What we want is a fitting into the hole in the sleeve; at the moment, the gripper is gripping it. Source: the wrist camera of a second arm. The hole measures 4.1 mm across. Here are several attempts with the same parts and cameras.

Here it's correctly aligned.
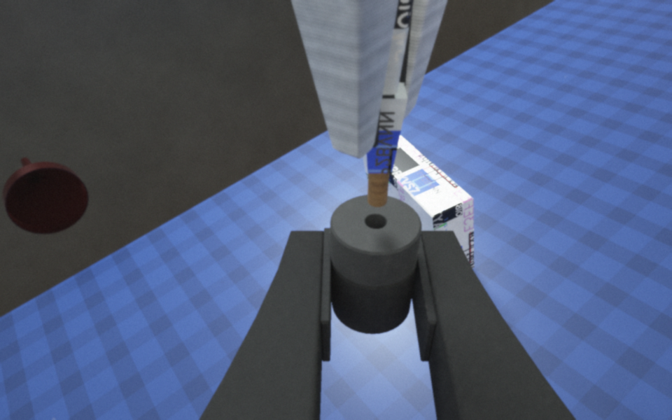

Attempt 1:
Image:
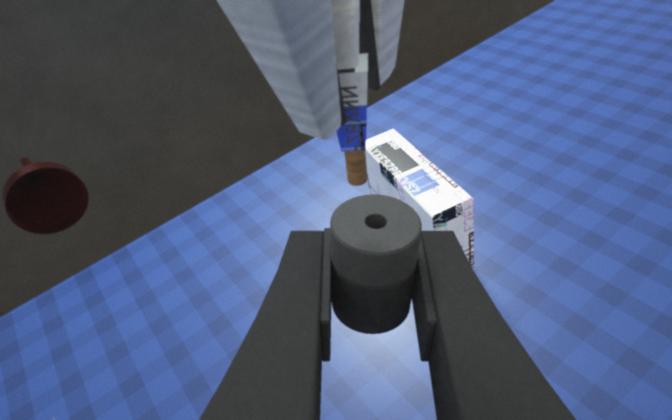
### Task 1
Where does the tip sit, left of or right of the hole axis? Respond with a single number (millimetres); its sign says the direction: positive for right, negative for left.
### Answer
-4
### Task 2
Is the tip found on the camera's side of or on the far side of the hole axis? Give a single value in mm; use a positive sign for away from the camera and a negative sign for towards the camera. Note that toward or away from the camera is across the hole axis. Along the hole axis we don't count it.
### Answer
1
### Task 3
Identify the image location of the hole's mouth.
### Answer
(375, 221)
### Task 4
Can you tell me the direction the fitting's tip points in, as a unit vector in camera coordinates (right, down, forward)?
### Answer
[0.10, 0.74, 0.66]

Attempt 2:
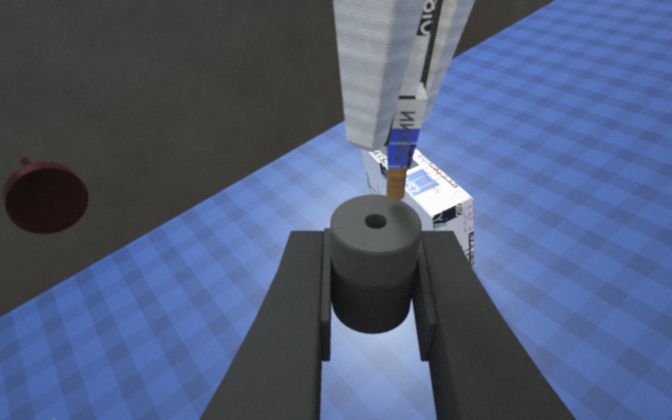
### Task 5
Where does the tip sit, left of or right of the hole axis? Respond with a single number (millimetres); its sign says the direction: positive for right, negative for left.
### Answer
3
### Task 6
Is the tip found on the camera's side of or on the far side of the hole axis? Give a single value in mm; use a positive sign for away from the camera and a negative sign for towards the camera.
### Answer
6
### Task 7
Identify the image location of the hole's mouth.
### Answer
(375, 221)
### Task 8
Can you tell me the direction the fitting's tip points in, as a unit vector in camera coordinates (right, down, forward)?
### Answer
[0.00, 0.76, 0.65]

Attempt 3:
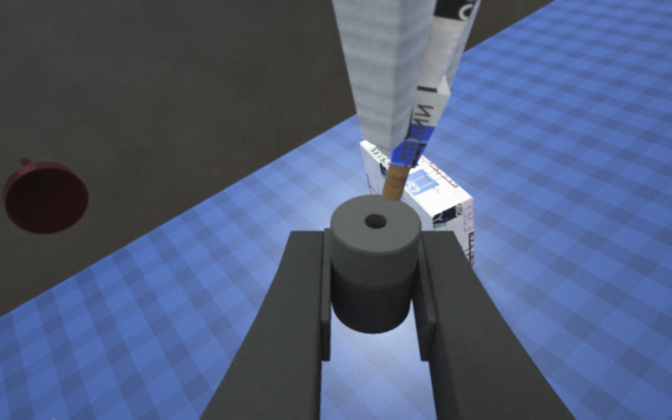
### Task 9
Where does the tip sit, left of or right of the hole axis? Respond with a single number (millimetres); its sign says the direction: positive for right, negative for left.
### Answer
2
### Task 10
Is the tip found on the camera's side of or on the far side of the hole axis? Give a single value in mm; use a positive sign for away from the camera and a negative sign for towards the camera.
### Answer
-2
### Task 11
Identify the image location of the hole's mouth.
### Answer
(375, 221)
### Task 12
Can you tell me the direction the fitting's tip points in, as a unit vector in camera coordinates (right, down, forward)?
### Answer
[-0.15, 0.72, 0.68]

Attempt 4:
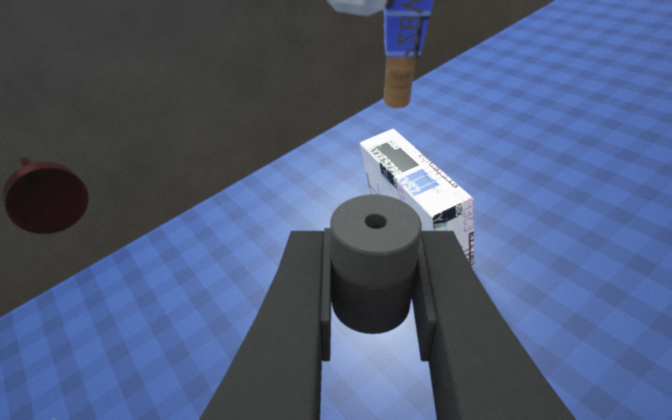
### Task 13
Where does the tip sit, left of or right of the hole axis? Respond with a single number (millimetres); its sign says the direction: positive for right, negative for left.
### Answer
2
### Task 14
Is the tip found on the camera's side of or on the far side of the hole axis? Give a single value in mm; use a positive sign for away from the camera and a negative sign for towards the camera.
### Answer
-8
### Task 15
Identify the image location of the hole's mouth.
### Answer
(375, 221)
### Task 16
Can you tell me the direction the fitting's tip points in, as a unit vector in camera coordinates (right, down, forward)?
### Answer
[0.00, 0.69, 0.72]

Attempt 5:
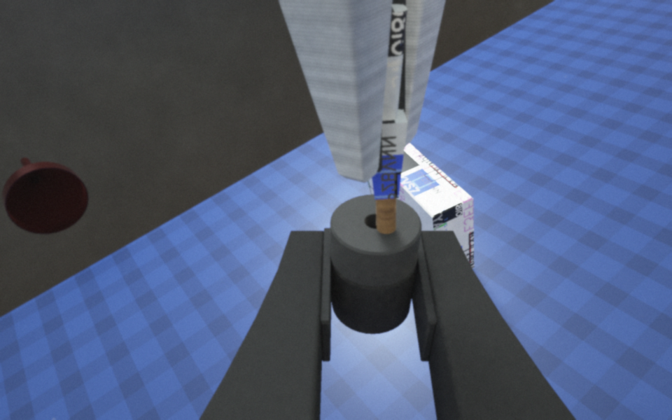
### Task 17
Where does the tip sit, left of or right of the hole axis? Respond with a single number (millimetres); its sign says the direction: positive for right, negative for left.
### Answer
2
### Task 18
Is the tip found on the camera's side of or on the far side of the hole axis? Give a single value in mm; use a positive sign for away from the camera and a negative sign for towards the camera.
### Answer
-2
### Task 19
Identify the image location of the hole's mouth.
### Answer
(375, 221)
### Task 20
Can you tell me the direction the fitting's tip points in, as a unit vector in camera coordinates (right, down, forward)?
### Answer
[0.07, 0.83, 0.55]

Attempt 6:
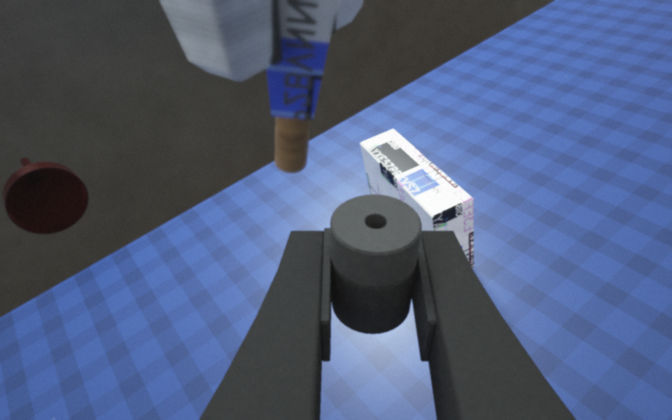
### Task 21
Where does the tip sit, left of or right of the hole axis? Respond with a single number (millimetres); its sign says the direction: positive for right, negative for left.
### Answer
-12
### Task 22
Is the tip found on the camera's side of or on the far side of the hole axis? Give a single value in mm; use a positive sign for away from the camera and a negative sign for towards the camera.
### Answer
-23
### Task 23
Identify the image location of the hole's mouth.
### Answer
(375, 221)
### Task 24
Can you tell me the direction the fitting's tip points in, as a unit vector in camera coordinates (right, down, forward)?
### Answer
[-0.12, 0.67, 0.73]

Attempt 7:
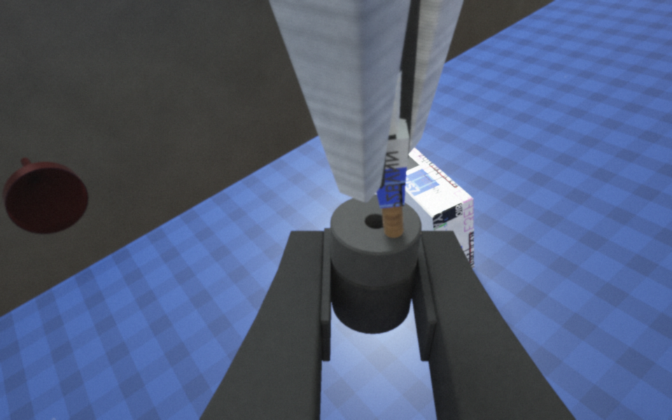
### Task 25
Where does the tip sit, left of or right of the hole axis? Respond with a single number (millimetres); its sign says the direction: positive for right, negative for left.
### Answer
3
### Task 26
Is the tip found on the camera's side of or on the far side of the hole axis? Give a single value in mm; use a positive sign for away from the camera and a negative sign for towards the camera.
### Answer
-3
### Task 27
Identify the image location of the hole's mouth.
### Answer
(375, 221)
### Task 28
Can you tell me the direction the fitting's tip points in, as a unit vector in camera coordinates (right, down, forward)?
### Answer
[0.13, 0.73, 0.67]
